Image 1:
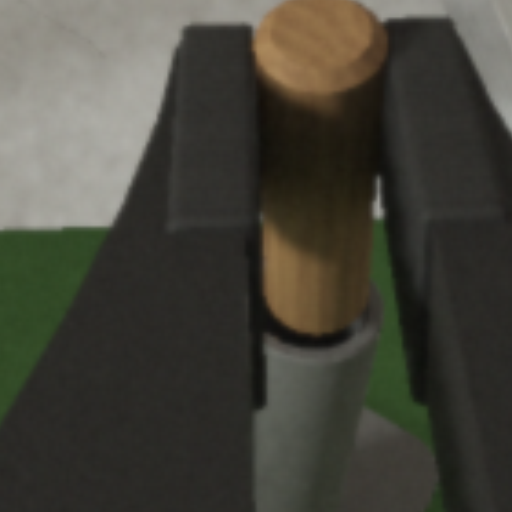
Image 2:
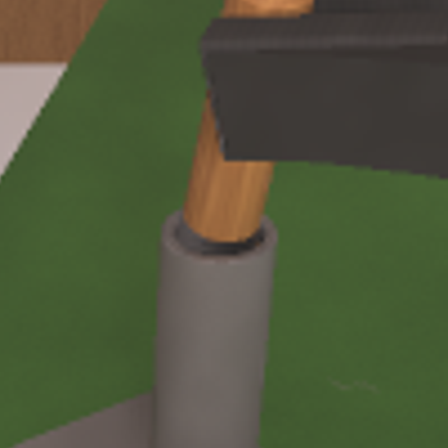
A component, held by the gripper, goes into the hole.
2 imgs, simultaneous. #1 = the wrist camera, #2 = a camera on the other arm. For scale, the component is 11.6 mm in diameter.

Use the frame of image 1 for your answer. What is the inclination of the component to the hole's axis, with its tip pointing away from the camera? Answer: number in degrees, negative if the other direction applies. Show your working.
If it were straight, the component would be seen about 41° from end-on
It's seen about 32° from end-on
Its upper end leans 41 - 32 = 9° toward the camera, so its tip points away from the camera
=> 9
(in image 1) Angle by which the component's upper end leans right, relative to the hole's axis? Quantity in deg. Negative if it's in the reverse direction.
-5
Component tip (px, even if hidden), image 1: (317, 296)
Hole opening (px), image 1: (309, 301)
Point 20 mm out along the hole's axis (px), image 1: (331, 175)
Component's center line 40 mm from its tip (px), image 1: (320, 54)
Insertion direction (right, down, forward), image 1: [-0.11, 0.65, 0.75]
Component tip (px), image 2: (220, 222)
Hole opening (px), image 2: (218, 230)
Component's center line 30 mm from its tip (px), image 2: (256, 56)
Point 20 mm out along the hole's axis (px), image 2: (227, 110)
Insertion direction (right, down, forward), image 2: [0.04, 0.75, 0.66]
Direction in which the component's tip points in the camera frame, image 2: [-0.05, 0.63, 0.78]
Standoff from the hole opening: 1.0 mm
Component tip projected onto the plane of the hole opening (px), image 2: (220, 228)
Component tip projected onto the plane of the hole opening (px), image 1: (316, 301)
